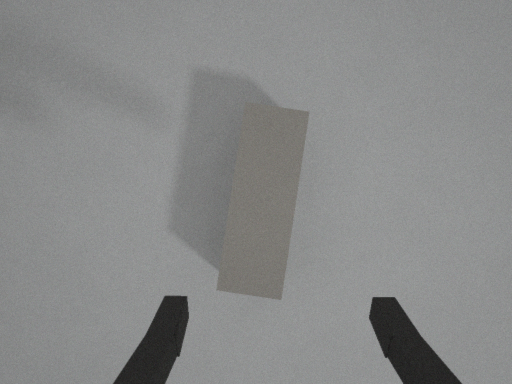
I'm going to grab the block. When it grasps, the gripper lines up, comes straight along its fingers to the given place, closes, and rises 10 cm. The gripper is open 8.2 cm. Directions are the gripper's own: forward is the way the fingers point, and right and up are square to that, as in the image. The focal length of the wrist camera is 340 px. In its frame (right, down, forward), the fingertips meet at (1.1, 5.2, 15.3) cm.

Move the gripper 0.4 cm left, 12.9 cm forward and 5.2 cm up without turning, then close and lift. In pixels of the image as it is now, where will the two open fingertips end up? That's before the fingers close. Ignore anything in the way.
(208, 126) and (320, 127)

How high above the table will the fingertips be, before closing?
5.5 cm

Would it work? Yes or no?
No

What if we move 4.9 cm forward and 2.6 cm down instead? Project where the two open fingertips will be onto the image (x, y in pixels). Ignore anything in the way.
(205, 282) and (339, 283)

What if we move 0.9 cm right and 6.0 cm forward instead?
(221, 236) and (355, 237)

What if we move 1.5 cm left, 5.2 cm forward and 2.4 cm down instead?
(181, 277) and (314, 278)
